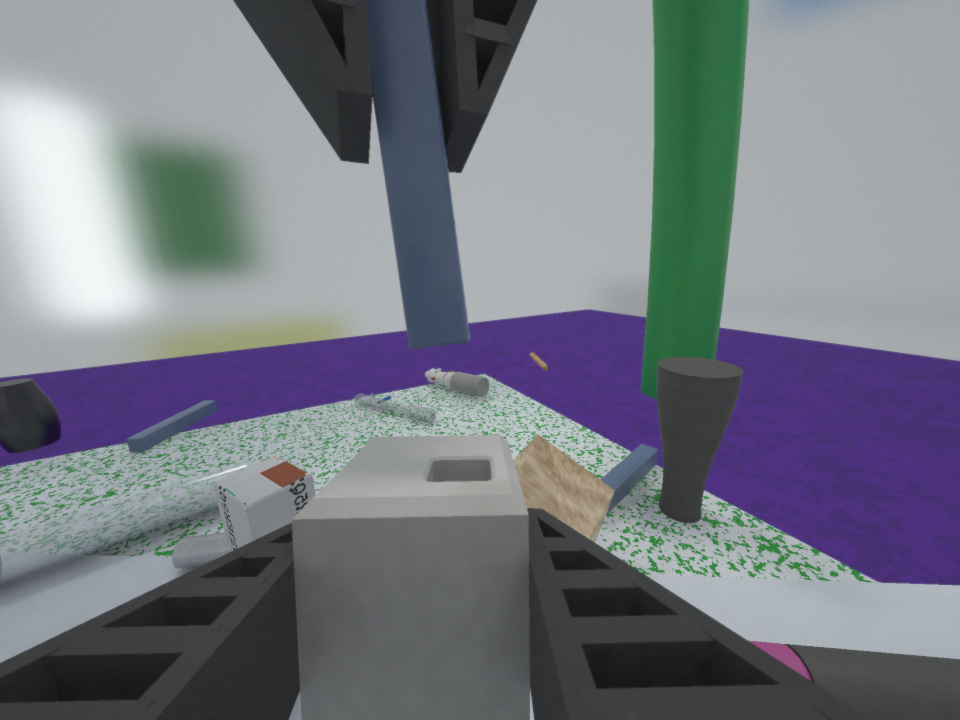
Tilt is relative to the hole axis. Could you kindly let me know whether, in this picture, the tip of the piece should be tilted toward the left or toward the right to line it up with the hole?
The tip should be tilted toward the left.

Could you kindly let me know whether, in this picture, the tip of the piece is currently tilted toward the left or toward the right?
The tip is tilted toward the right.

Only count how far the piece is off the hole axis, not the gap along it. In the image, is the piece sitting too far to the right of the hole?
No

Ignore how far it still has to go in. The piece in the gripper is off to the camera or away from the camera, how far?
To the camera, 1.1 mm.

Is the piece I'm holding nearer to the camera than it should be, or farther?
It's nearer than it should be.

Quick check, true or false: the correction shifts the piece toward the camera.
False
